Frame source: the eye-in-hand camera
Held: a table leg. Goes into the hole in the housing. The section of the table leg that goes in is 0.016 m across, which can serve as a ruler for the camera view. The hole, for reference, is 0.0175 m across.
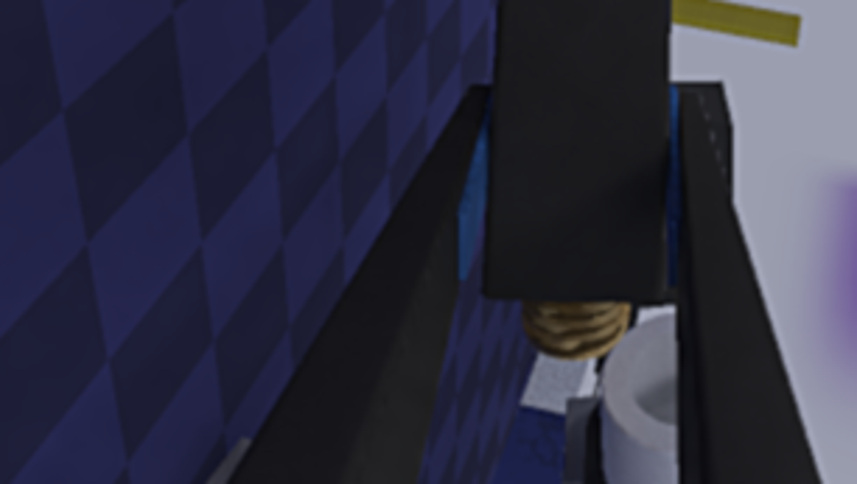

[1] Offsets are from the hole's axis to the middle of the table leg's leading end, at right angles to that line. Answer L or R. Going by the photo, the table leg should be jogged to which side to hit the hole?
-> R
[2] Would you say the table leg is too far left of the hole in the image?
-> Yes
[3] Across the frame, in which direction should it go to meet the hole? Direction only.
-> right
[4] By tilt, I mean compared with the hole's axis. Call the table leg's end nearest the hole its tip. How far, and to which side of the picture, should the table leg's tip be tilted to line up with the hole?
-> 4° to the right
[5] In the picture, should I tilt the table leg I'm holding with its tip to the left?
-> No
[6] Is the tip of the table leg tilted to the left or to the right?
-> The tip is tilted to the left.
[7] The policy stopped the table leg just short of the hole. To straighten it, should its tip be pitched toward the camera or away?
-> Its tip should be pitched away from the camera.
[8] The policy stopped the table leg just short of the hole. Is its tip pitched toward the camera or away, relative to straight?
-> Its tip is pitched toward the camera.
